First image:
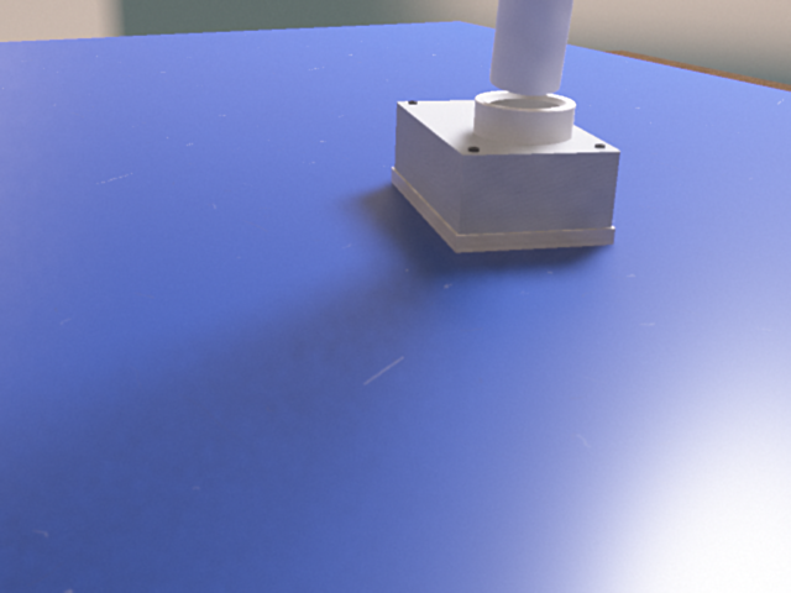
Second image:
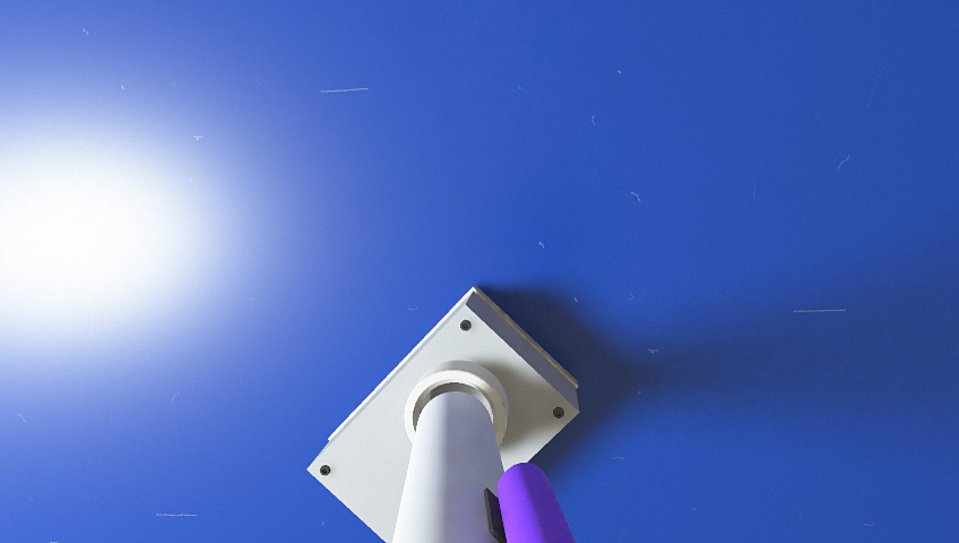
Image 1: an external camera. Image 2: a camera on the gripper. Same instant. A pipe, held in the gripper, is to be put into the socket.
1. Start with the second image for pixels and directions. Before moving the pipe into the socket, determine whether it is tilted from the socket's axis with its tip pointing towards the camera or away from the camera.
away
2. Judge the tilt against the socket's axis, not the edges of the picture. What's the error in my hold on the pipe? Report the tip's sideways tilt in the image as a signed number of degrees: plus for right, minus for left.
-5°
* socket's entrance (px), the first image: (525, 100)
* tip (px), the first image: (524, 82)
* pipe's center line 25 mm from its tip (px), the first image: (533, 14)
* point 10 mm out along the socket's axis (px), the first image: (527, 73)
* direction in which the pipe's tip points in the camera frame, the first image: [-0.07, 0.83, 0.55]
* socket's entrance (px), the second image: (455, 420)
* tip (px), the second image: (454, 429)
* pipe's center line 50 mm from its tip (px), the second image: (455, 481)
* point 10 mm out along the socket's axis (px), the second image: (450, 431)
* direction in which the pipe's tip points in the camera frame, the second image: [-0.05, -0.02, 1.00]
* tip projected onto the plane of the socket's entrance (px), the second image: (457, 421)
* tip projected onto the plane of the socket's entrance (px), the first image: (523, 100)
